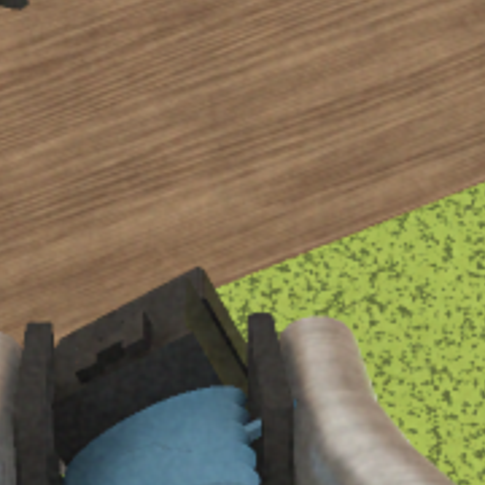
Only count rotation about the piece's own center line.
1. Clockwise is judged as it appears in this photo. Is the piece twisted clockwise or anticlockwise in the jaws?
Anticlockwise
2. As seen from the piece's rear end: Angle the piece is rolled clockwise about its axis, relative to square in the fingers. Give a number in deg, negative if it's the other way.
-27
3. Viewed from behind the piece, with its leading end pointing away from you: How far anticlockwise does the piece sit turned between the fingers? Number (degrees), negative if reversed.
27
